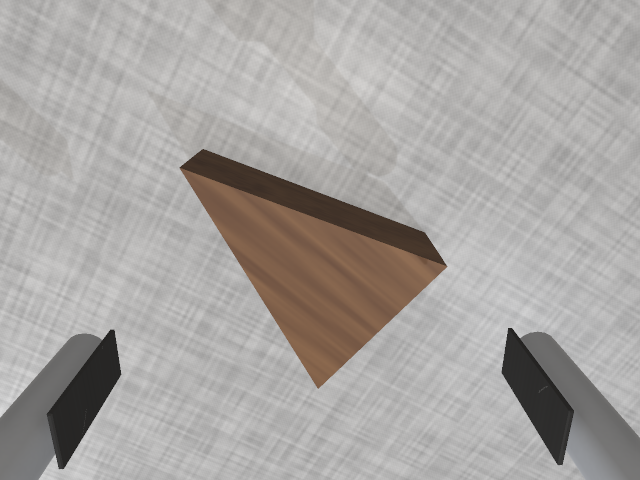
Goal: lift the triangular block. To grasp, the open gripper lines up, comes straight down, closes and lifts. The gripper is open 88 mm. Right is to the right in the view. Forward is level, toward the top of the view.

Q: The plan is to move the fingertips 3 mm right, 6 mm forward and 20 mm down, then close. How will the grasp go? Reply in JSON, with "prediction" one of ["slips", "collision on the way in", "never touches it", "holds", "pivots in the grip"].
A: {"prediction": "never touches it"}

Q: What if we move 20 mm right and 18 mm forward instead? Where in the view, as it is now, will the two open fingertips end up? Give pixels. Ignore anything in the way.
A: (201, 279) and (606, 278)
